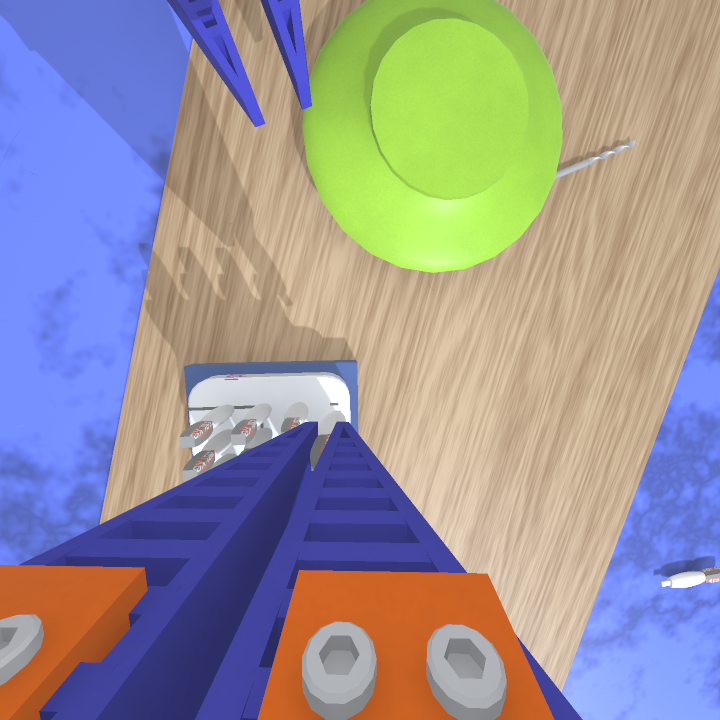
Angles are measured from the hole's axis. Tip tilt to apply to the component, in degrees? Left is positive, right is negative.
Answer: +8°

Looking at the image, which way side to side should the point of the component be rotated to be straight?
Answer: Left

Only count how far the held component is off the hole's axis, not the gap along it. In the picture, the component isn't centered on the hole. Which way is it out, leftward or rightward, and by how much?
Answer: Rightward, 1.1 mm

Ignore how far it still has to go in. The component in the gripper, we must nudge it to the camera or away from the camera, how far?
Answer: Away from the camera, 1.8 mm.

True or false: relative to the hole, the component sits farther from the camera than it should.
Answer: False

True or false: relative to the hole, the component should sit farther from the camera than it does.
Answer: True
